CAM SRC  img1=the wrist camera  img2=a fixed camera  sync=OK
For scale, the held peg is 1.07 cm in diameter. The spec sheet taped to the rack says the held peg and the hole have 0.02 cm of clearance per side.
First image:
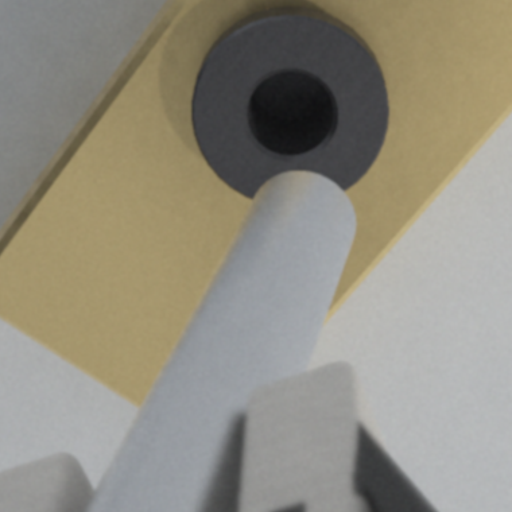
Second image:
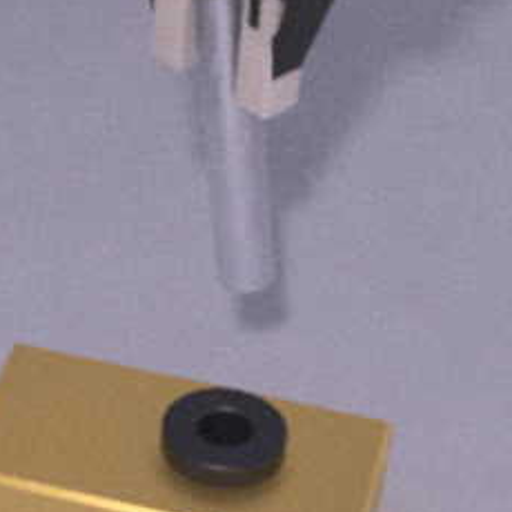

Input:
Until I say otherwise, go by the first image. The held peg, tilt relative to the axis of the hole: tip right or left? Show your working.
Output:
Tip at [303, 220]
30 mm back along its center line: [230, 382]
If it were straight, that would be at [303, 362]
The difference has a component of 73.3 px left
At about 12.71 px/mm, that's 73.3 / 12.71 = 5.8 mm
Its rear end leans asin(5.8 / 30) = 11° that way, so its tip points right
So: right
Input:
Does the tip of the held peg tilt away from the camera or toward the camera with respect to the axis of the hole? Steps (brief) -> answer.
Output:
Tip at [303, 220]
30 mm back along its center line: [230, 382]
If it were straight, that would be at [303, 362]
The difference has a component of 25.1 px away from the camera
At about 11.17 px/mm, that's 25.1 / 11.17 = 2.2 mm
Its rear end leans asin(2.2 / 30) = 4° that way, so its tip points toward the camera
So: toward
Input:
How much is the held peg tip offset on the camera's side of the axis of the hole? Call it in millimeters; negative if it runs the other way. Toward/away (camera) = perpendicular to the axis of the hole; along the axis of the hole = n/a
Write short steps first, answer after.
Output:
The first image: tip at [303, 220], hole at [290, 115]
The second image: tip at [245, 278], hole at [224, 426]
Let g be the gap along the axis, d the offset away from the first image's camera, and s the offset to the right in the first image
s ≈ 1.5 mm
In the first image it looks 10.3 mm out along the axis: 0.29 g + 0.96 d - 0.02 s = 10.3
In the second image it looks 28.0 mm out along the axis: 0.76 g - 0.3 d - 0.58 s = 28.0
Solving: g = 37.7 mm, d = -0.6 mm
So: 0.6
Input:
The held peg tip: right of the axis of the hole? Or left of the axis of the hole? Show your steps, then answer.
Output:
Tip at [303, 220], hole at [290, 115]
Gap along the axis ≈ 37.7 mm
Pushed straight in, it lands at [302, 111]
Its miss has a component of 12.1 px right
Scale that way ≈ 7.87 px/mm
Offset = 12.1 / 7.87 = 1.5 mm
So: right
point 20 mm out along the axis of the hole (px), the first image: [288, 167]
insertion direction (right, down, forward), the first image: [0.00, -0.44, 0.90]
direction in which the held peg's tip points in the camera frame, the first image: [0.19, -0.49, 0.85]
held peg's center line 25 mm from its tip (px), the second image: [236, 157]
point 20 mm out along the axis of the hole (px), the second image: [232, 348]
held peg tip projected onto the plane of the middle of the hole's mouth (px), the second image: [230, 430]
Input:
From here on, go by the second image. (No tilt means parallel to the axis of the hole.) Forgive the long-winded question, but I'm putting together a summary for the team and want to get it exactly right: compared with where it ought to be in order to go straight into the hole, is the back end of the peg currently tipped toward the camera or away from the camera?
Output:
Away
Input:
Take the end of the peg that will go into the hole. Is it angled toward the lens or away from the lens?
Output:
Toward the lens
